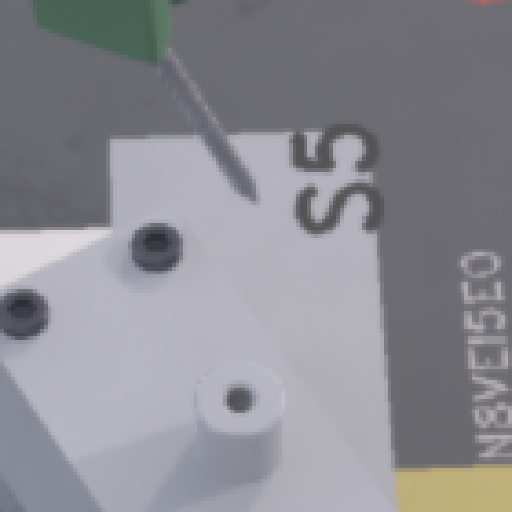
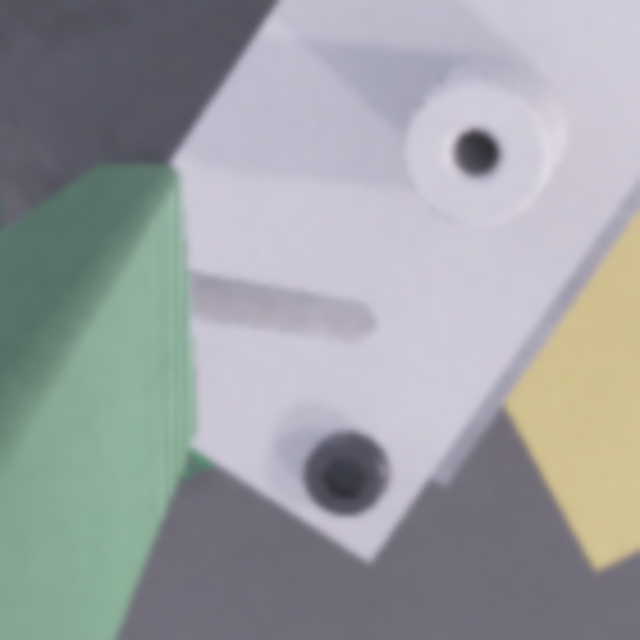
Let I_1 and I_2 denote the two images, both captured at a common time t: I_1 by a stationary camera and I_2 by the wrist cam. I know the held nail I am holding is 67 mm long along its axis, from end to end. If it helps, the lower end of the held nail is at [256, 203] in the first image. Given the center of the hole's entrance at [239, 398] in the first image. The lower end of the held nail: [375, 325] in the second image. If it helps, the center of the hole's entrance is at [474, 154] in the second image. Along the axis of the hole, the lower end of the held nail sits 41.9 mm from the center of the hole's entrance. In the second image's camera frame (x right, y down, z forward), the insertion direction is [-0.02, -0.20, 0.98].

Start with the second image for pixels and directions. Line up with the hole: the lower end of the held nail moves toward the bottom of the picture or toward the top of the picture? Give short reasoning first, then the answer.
Tip at [375, 325], hole at [474, 154]
Gap along the axis ≈ 41.9 mm
Pushed straight in, it lands at [478, 186]
Its miss has a component of 31.7 px toward the bottom of the picture
Scale that way ≈ 13.04 px/mm
Offset = 31.7 / 13.04 = 2.4 mm
Answer: Up
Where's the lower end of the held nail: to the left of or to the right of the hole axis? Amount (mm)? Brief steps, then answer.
Tip at [375, 325], hole at [474, 154]
Gap along the axis ≈ 41.9 mm
Pushed straight in, it lands at [478, 186]
Its miss has a component of 2.5 px to the right
Scale that way ≈ 13.35 px/mm
Offset = 2.5 / 13.35 = 0.2 mm
Answer: 0.2 mm right
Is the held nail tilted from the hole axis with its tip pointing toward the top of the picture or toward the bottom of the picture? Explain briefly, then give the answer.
Tip at [375, 325]
20 mm back along its center line: [253, 305]
If it were straight, that would be at [309, 414]
The difference has a component of 103.9 px toward the top of the picture
At about 17.25 px/mm, that's 103.9 / 17.25 = 6.0 mm
Its tail end leans asin(6.0 / 20) = 17° that way, so its tip points toward the bottom of the picture
Answer: Down
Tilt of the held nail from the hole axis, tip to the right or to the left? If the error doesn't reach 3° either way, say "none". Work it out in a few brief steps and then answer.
Tip at [375, 325]
20 mm back along its center line: [253, 305]
If it were straight, that would be at [309, 414]
The difference has a component of 55.3 px to the left
At about 17.91 px/mm, that's 55.3 / 17.91 = 3.1 mm
Its tail end leans asin(3.1 / 20) = 9° that way, so its tip points to the right
Answer: Right
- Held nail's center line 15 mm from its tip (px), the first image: [209, 131]
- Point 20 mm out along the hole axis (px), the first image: [237, 306]
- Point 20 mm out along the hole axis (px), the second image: [429, 211]
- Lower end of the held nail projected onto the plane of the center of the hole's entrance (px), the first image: [258, 403]
